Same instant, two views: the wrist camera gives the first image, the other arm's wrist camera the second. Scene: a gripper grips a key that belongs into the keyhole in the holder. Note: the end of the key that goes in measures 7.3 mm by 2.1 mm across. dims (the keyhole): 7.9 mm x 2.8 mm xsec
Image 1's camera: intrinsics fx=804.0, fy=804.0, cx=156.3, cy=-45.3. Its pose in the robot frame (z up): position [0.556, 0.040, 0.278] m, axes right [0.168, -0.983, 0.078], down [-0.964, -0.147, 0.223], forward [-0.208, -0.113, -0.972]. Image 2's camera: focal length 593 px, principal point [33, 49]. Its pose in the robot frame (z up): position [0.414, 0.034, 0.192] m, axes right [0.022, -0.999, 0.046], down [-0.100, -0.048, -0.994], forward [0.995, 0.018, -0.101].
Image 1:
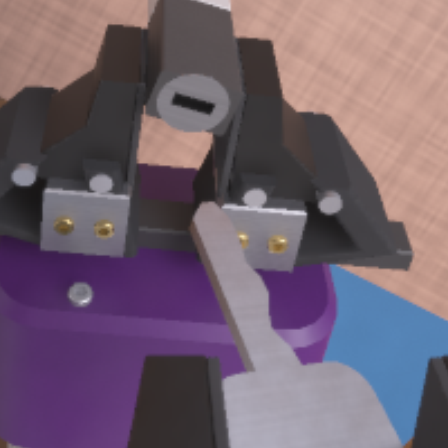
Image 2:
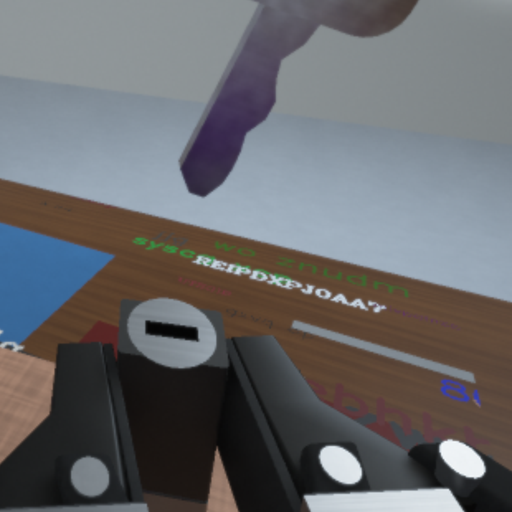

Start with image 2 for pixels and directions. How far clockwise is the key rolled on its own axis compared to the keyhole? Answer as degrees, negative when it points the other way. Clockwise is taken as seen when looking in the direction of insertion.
-3
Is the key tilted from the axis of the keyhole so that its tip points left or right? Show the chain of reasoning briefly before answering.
Tip at [195, 190]
20 mm back along its center line: [262, 66]
If it were straight, that would be at [210, 54]
The difference has a component of 53.6 px right
At about 8.48 px/mm, that's 53.6 / 8.48 = 6.3 mm
Its back end leans asin(6.3 / 20) = 18° that way, so its tip points left
Final answer: Left
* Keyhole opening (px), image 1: [193, 103]
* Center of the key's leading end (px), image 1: [205, 206]
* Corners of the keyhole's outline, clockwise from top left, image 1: [175, 92], [216, 103], [210, 115], [170, 103]
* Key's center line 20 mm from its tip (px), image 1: [255, 322]
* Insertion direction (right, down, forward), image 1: [0.01, -0.46, 0.89]
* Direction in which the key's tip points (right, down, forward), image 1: [-0.29, -0.53, 0.80]
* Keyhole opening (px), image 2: [171, 330]
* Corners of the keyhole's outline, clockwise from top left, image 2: [145, 320], [197, 327], [198, 342], [144, 334]
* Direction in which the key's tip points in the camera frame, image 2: [-0.31, 0.87, 0.40]
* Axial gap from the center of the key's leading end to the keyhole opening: 25.3 mm
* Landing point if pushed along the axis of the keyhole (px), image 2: [179, 331]
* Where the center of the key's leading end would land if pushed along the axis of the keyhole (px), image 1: [199, 105]
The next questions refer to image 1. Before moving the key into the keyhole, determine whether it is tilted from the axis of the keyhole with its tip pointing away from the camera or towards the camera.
Towards
